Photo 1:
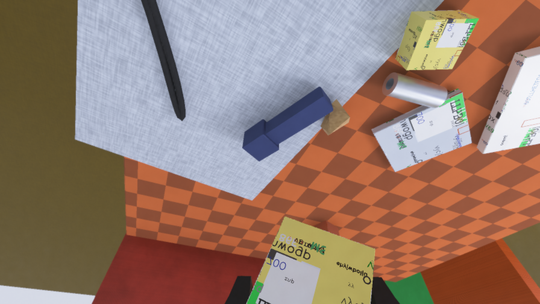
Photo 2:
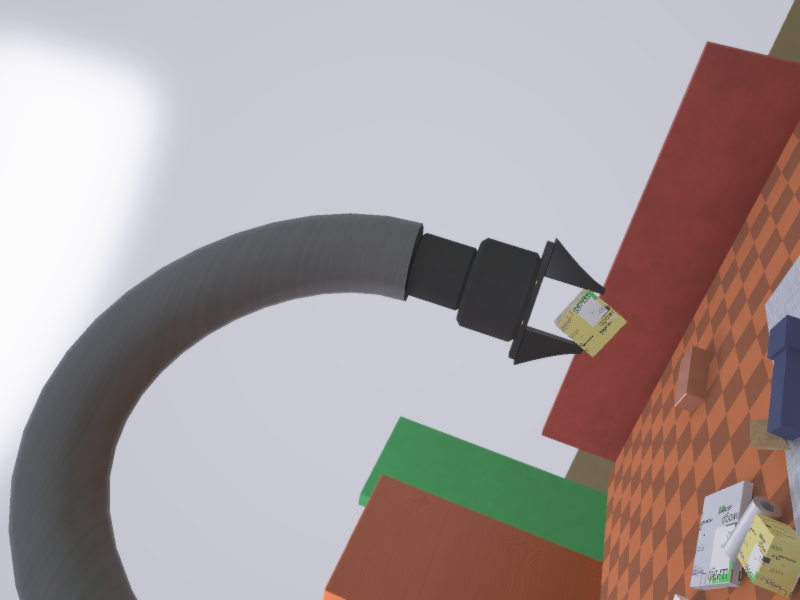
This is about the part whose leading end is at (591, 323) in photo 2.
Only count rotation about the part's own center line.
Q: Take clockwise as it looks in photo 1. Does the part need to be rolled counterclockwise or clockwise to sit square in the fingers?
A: counterclockwise
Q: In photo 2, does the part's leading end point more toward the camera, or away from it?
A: toward
